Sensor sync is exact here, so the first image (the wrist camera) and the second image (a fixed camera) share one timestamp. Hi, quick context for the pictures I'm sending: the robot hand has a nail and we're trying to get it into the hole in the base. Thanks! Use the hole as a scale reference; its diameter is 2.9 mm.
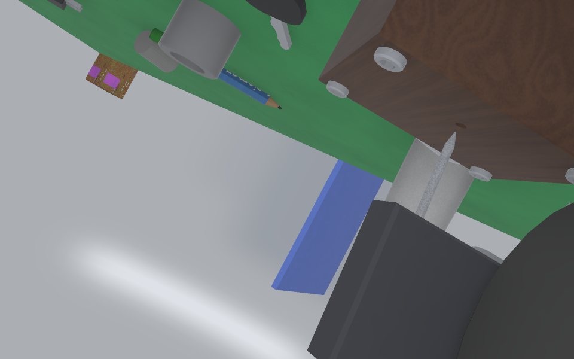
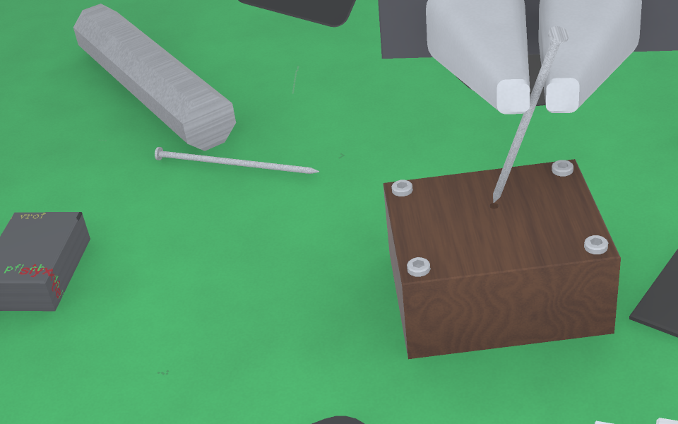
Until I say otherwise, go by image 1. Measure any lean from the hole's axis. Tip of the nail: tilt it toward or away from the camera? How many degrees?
Away, 19°
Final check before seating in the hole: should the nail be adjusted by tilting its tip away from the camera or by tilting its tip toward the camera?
It should be adjusted by tilting its tip 19° away from the camera.
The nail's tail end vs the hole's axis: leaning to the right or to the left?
right
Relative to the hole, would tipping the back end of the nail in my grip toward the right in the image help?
No
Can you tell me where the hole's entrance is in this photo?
(460, 125)
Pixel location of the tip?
(455, 131)
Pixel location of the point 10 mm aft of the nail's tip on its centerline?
(438, 170)
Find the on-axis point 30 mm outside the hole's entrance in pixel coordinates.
(403, 237)
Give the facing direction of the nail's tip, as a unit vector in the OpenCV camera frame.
[0.31, -0.92, -0.25]
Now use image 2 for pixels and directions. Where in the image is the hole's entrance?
(494, 205)
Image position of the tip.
(493, 202)
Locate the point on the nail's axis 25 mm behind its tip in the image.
(515, 147)
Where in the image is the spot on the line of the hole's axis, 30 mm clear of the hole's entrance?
(493, 122)
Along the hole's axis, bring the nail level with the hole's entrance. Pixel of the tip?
(493, 207)
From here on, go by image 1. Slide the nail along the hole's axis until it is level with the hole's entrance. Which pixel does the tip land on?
(458, 125)
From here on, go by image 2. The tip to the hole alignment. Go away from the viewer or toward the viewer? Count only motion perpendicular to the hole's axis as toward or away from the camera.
away
